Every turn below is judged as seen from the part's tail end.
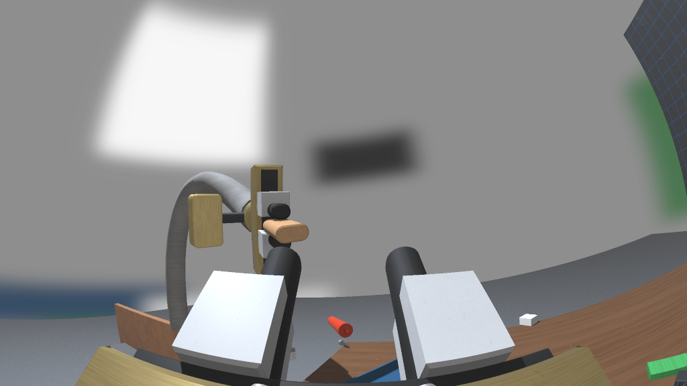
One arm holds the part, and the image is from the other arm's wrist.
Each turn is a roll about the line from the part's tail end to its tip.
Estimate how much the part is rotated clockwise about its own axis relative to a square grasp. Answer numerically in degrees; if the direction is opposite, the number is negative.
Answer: 4.6
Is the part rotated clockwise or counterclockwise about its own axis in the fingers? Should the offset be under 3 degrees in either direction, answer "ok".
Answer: clockwise
